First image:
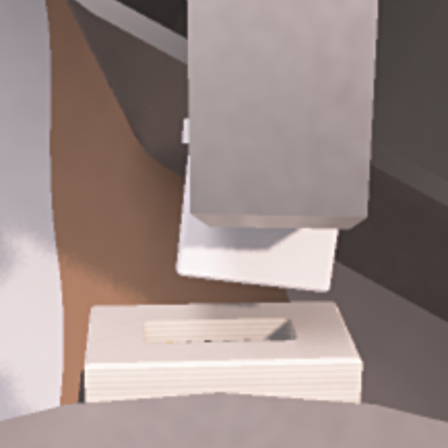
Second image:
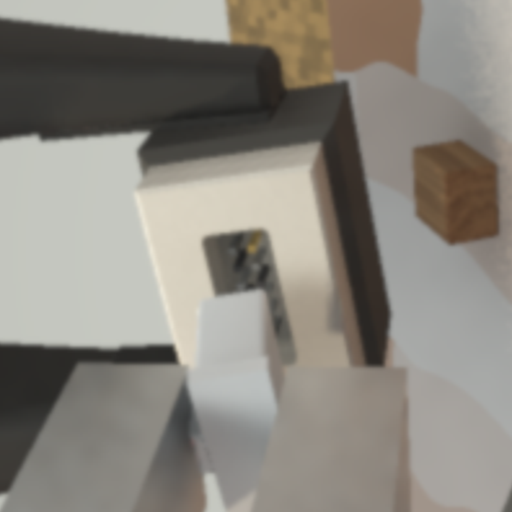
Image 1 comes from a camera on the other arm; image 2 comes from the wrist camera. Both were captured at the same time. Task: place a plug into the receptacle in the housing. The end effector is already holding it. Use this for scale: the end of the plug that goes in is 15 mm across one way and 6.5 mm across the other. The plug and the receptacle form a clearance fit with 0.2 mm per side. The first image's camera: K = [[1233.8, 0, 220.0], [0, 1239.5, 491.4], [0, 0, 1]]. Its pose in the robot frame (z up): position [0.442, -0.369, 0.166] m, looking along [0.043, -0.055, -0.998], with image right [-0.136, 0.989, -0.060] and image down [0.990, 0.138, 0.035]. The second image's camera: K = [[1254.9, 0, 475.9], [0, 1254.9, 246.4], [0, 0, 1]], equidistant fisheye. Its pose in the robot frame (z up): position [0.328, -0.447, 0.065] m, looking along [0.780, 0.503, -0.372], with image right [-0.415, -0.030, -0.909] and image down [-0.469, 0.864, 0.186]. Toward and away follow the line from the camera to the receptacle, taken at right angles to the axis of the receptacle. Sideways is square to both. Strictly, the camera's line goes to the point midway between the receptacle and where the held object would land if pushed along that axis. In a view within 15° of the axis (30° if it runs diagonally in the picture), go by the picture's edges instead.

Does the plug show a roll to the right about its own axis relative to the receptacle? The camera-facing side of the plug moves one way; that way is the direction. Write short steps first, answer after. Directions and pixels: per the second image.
Across its leading end, its midline runs from x=214, y=361 to x=279, y=351
Matched to the receptacle, that would run from x=214, y=362 to x=279, y=350
So it's rolled about 2° to the right
Answer: Yes

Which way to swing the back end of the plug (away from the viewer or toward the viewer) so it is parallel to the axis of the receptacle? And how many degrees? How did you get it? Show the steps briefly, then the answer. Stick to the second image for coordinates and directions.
Leading end at x=246, y=356
10 mm back along its center line: x=247, y=419
If it were straight, that would be at x=229, y=410
The difference has a component of 4.2 px away from the viewer
At about 9.11 px/mm, that's 4.2 / 9.11 = 0.5 mm
Its back end leans asin(0.5 / 10) = 3° that way, so its leading end points toward the viewer
Answer: 3 degrees toward

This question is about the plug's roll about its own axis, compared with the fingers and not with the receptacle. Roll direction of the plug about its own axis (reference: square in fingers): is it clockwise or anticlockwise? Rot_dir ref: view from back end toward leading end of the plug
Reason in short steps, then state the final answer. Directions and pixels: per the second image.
Across its leading end, its midline runs from x=214, y=361 to x=279, y=351
Square in the fingers, that would run from x=213, y=358 to x=279, y=353
So it's rolled about 6° anticlockwise
Answer: Anticlockwise

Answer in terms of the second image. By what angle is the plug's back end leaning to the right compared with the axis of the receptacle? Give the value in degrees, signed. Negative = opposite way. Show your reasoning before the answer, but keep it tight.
Leading end at x=246, y=356
10 mm back along its center line: x=247, y=419
If it were straight, that would be at x=229, y=410
The difference has a component of 19.9 px to the right
At about 10.99 px/mm, that's 19.9 / 10.99 = 1.8 mm
Its back end leans asin(1.8 / 10) = 10° that way, so its leading end points to the left
Answer: 10

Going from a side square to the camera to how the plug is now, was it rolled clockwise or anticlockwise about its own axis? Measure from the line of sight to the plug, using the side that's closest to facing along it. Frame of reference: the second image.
Anticlockwise

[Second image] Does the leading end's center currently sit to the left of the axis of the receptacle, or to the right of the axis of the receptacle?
Right

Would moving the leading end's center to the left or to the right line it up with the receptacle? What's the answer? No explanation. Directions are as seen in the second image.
Left

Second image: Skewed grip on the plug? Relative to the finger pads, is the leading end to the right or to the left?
Left

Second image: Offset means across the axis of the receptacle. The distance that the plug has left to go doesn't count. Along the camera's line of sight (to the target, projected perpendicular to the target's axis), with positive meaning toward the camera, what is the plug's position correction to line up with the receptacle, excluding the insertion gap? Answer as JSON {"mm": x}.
{"mm": 3.0}

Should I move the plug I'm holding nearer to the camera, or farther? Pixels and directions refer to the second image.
I should move it nearer.
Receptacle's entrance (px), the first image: x=218, y=330
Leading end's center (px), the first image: x=251, y=279
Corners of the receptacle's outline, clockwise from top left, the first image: x=142, y=320, x=290, y=317, x=298, y=340, x=142, y=343
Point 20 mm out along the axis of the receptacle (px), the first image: x=218, y=127
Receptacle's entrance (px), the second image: x=250, y=301
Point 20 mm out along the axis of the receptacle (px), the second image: x=213, y=406
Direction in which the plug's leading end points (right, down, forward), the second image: [-0.15, -0.50, 0.85]
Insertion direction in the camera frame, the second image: [0.00, -0.41, 0.91]
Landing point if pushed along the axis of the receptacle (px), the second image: x=255, y=330
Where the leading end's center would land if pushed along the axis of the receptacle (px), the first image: x=250, y=330
